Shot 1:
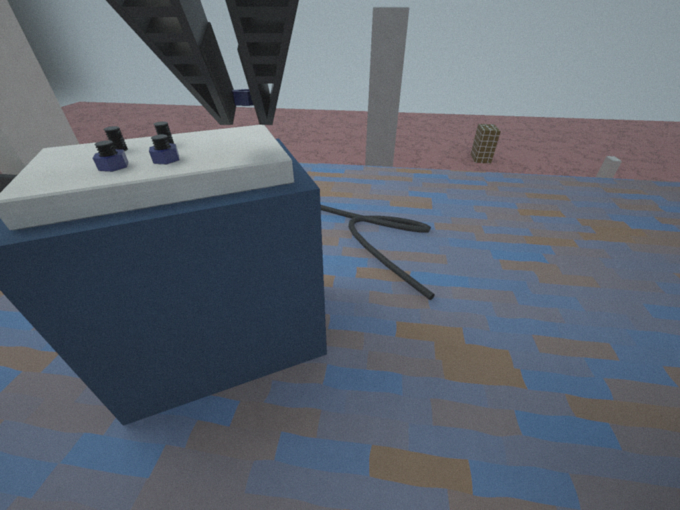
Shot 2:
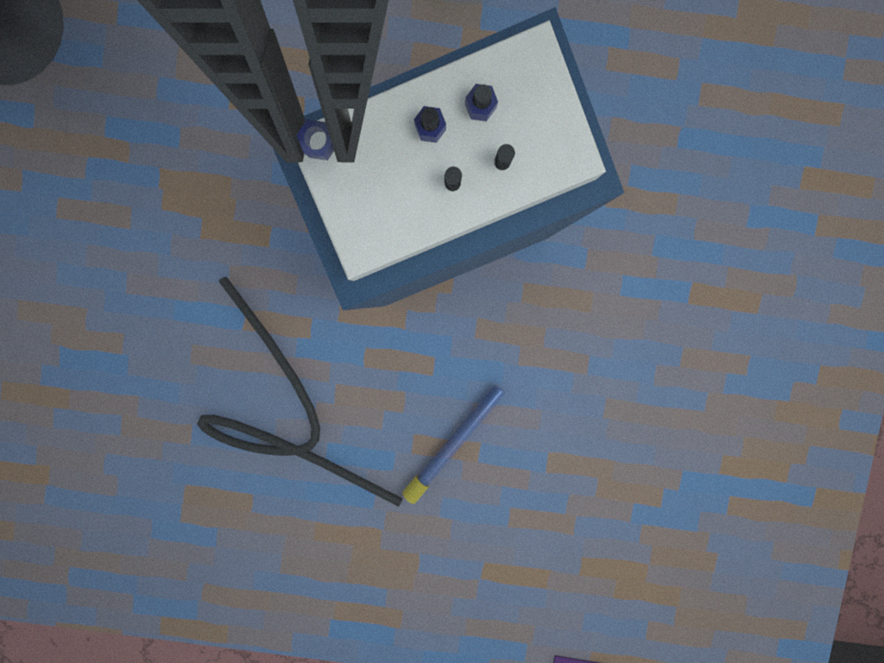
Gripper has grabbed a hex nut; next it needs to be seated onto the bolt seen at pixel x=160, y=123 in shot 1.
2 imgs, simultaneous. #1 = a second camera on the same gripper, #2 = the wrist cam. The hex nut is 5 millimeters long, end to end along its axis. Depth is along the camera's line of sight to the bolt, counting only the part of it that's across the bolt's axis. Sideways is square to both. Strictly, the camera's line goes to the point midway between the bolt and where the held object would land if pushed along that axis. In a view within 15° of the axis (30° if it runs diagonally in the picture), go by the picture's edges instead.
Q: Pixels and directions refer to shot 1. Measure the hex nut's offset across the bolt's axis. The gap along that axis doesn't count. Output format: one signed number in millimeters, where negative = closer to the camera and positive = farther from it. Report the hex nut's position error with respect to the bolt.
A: -21.8
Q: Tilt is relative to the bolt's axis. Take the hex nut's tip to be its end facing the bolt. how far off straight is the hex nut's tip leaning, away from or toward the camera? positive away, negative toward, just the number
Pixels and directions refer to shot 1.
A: -5°
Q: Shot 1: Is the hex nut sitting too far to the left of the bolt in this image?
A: No
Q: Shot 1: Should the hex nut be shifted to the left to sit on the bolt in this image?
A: Yes
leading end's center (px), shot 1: (247, 104)
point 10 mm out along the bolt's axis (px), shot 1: (152, 97)
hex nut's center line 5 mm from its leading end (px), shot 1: (245, 90)
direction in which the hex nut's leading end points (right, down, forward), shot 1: [0.00, 0.84, 0.54]
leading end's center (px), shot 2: (320, 143)
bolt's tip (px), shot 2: (453, 175)
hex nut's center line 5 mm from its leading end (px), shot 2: (315, 138)
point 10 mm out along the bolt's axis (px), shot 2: (454, 165)
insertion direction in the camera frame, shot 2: [0.00, -0.08, 1.00]
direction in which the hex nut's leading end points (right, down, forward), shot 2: [0.00, -0.17, 0.99]
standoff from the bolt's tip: 8.9 mm
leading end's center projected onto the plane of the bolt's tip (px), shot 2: (328, 153)
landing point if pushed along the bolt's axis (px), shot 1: (250, 127)
